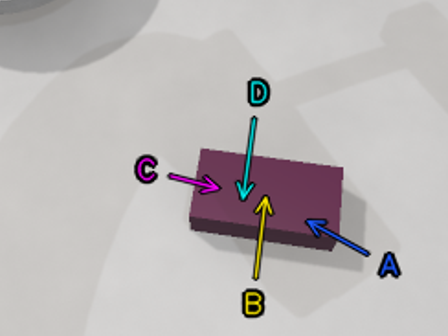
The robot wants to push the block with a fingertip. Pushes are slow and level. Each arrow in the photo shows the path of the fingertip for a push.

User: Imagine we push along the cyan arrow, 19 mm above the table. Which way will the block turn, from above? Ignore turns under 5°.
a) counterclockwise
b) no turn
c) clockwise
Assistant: a

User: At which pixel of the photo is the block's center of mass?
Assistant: (265, 199)

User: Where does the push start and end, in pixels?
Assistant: From (254, 118) to (243, 198)
